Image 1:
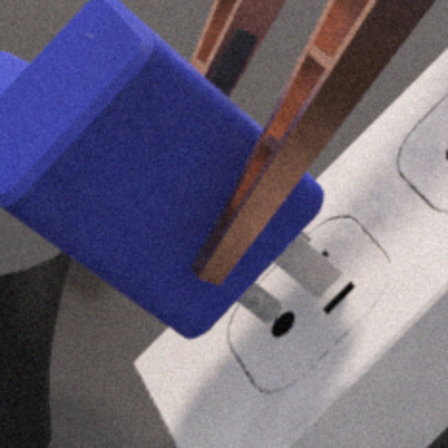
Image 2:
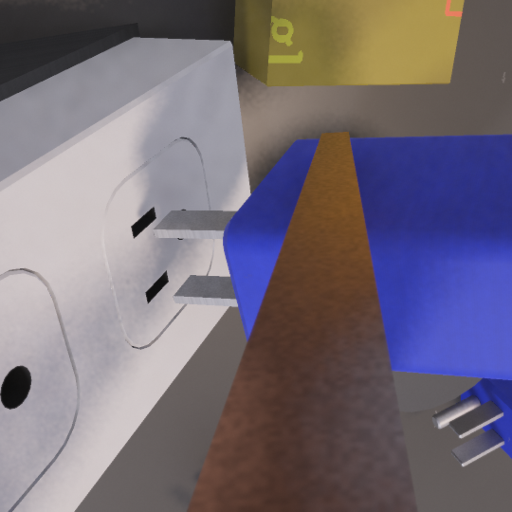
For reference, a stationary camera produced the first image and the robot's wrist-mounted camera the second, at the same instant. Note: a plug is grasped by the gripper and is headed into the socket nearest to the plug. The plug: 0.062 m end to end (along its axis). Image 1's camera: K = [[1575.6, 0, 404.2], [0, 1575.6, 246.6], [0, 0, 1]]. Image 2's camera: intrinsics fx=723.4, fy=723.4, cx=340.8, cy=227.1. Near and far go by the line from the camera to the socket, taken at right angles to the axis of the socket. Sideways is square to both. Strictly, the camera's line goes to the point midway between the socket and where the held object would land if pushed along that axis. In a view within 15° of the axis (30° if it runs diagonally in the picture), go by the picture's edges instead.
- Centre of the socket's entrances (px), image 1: [306, 301]
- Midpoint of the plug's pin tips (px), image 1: [295, 288]
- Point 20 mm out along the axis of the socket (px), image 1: [234, 239]
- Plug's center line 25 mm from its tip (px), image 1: [205, 216]
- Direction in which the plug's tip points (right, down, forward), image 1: [0.56, 0.50, 0.66]
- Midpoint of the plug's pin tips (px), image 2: [185, 241]
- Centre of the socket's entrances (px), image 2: [166, 240]
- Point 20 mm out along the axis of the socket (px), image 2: [272, 253]
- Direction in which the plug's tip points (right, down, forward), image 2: [-0.95, -0.02, 0.31]
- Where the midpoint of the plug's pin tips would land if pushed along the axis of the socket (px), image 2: [163, 238]
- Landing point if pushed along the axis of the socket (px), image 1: [309, 301]
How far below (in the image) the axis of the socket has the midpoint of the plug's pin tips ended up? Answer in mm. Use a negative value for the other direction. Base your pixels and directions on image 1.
0
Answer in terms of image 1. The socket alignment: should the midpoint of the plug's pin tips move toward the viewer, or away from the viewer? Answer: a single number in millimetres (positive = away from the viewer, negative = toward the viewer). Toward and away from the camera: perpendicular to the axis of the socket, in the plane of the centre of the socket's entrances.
1
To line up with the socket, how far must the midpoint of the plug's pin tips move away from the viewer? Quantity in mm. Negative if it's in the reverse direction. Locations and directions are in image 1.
1
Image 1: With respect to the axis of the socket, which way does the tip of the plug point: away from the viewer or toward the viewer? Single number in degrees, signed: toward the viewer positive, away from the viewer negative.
-5
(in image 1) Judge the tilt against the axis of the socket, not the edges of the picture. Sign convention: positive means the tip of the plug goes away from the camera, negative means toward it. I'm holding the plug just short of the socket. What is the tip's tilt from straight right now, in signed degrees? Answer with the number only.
5
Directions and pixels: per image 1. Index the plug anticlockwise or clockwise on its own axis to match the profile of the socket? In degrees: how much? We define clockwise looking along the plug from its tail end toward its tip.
1° clockwise
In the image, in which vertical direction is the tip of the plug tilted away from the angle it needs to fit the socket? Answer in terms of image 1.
Up
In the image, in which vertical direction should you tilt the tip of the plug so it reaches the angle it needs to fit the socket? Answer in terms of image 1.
Down
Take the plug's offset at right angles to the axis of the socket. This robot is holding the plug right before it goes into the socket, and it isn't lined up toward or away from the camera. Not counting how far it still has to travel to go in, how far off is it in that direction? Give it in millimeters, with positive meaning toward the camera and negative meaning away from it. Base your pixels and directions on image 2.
+1 mm
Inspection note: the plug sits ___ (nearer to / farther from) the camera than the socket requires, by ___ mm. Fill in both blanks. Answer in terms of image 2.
Nearer to, 1 mm
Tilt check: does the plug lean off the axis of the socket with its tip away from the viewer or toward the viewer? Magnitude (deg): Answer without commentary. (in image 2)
2° away
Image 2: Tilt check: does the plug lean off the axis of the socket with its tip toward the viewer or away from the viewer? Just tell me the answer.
Away
